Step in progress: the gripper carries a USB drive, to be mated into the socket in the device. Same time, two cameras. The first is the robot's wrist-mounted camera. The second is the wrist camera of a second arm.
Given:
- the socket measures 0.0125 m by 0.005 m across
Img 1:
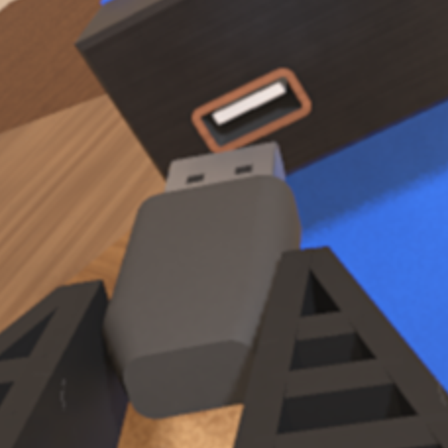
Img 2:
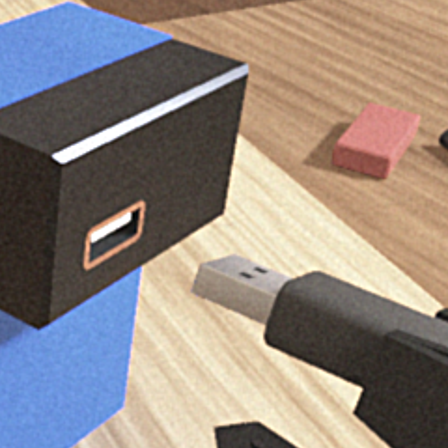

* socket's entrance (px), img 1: (251, 111)
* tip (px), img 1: (228, 168)
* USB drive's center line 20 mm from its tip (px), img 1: (212, 263)
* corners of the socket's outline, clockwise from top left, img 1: (198, 116), (284, 74), (304, 107), (219, 148)
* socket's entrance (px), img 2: (114, 234)
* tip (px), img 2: (212, 272)
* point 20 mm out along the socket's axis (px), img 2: (229, 286)
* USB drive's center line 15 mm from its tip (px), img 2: (309, 314)
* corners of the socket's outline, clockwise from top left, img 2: (90, 234), (141, 205), (137, 234), (87, 264)
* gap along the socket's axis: 17 mm
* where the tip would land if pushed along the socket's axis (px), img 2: (116, 228)
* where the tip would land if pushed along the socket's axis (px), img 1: (249, 105)
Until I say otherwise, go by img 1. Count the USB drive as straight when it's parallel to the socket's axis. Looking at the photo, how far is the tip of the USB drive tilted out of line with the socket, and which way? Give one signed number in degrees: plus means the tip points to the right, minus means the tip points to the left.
-4°
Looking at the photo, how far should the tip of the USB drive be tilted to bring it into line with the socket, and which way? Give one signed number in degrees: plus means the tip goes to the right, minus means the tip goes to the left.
4°
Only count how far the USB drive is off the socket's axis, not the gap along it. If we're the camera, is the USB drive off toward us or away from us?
toward us
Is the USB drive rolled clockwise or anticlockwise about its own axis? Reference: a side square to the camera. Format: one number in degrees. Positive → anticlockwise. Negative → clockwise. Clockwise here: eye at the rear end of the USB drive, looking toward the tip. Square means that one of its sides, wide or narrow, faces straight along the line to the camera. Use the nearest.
22
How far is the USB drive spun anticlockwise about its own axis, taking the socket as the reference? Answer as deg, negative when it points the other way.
-17
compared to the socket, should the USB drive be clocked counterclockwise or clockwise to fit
counterclockwise
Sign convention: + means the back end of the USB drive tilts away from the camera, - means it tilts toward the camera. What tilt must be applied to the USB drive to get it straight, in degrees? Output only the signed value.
+2
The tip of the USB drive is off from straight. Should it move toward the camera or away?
toward
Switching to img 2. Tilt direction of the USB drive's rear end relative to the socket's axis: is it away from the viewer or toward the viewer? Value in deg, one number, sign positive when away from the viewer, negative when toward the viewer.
4
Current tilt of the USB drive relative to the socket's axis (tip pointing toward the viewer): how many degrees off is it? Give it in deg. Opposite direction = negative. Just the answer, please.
4
